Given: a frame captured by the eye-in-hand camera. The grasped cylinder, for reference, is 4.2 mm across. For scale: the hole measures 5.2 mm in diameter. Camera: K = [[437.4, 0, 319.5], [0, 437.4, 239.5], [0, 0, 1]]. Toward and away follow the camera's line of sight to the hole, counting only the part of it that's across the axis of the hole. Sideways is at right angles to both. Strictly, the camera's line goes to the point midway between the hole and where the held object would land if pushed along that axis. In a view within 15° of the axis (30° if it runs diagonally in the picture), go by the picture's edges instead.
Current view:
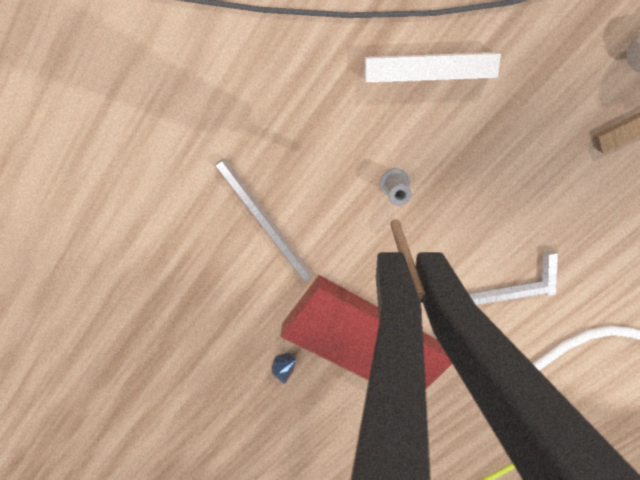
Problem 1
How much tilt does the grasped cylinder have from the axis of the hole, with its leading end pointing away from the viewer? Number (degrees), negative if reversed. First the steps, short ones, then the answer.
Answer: Leading end at [395, 223]
50 mm back along its center line: [418, 295]
If it were straight, that would be at [419, 291]
The difference has a component of 3.4 px away from the viewer
At about 2.6 px/mm, that's 3.4 / 2.6 = 1.3 mm
Its tail end leans asin(1.3 / 50) = 1° that way, so its leading end points toward the viewer
So: -1

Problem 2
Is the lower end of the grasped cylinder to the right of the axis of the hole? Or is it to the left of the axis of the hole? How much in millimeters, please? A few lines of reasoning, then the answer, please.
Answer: Leading end at [395, 223], hole at [400, 195]
Gap along the axis ≈ 30.0 mm
Pushed straight in, it lands at [385, 196]
Its miss has a component of 14.2 px to the left
Scale that way ≈ 2.14 px/mm
Offset = 14.2 / 2.14 = 6.6 mm
So: Left, 6.6 mm

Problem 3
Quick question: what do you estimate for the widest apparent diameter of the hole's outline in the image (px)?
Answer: 11 px

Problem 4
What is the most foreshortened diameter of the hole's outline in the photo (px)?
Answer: 10 px

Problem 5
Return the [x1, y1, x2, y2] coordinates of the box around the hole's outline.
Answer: [394, 190, 405, 200]

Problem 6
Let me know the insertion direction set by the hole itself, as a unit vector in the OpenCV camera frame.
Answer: [0.00, -0.46, 0.89]

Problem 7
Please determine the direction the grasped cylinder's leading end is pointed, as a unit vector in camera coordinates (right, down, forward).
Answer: [0.00, -0.49, 0.87]

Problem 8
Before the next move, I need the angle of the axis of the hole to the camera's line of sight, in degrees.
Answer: 24°

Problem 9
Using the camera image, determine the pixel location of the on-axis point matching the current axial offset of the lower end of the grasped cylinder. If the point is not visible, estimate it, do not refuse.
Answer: [412, 222]
